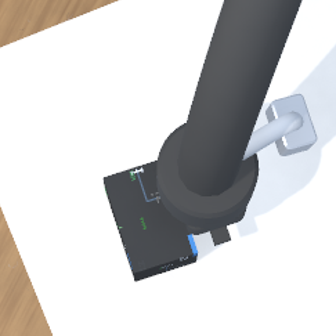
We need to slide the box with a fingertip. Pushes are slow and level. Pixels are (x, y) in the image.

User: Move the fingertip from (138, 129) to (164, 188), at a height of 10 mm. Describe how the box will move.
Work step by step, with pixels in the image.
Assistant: In the image, it goes mostly down.
The center of mass is at (150, 220).
The push's line passes right of the center of mass.
Pushing down, right of the center of mass, turns it clockwise.
Answer: It slides, and turns clockwise by about 5° (seen from above).
